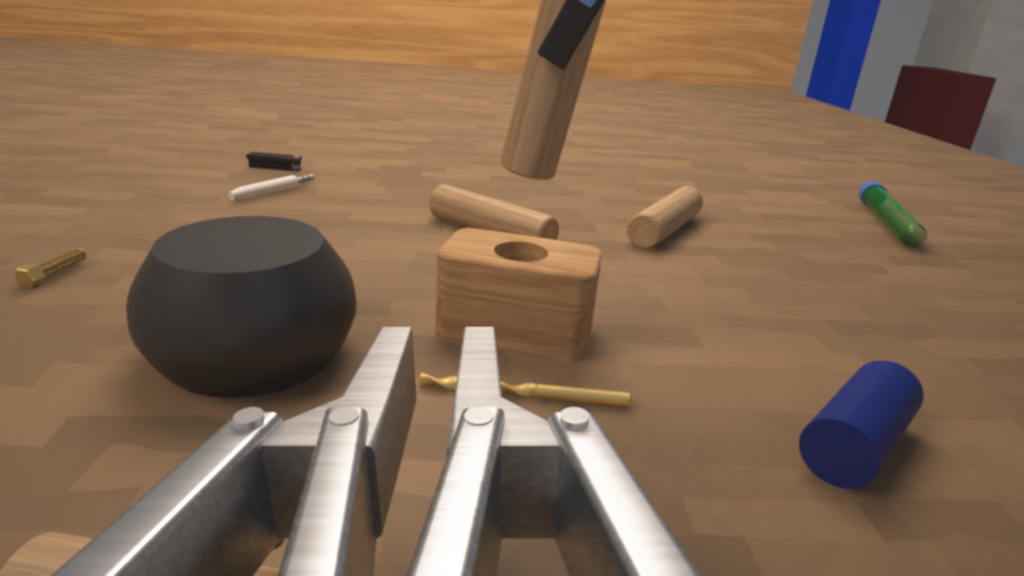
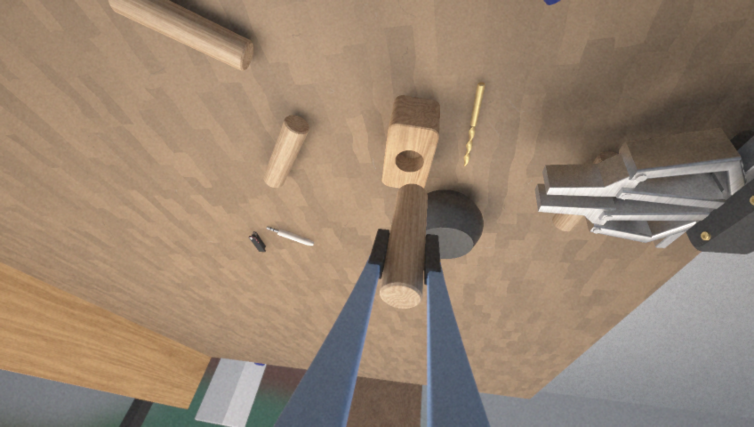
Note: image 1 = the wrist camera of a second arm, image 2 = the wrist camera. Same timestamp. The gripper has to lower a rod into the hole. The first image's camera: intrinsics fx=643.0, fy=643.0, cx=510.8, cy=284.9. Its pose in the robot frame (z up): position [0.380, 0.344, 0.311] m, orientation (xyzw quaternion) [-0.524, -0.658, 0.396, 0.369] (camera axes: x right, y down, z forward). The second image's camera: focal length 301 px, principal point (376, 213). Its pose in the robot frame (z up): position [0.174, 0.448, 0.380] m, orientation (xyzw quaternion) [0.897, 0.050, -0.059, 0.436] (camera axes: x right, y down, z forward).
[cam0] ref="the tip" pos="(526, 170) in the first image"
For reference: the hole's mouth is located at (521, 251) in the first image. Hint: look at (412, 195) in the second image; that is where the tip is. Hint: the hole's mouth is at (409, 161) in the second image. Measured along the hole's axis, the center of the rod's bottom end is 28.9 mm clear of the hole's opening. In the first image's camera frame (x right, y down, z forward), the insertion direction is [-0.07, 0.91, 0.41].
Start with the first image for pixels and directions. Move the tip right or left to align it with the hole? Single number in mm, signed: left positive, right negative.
-0.3
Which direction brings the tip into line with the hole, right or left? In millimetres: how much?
right, 0.3 mm
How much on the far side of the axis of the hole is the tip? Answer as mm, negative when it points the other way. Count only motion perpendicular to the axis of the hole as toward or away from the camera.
-4.0
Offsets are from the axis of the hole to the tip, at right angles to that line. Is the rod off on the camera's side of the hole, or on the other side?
the camera's side
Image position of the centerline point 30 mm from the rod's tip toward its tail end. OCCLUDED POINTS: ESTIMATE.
(553, 74)
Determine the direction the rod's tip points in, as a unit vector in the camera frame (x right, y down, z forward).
[-0.25, 0.87, 0.42]
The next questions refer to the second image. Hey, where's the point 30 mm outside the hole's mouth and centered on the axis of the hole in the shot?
(405, 196)
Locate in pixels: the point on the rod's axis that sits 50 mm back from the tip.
(404, 260)
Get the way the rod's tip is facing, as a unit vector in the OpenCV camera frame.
[0.16, -0.65, 0.74]
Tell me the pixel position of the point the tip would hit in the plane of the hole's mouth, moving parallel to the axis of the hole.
(415, 162)
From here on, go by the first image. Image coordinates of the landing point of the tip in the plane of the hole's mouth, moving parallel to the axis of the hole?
(519, 255)
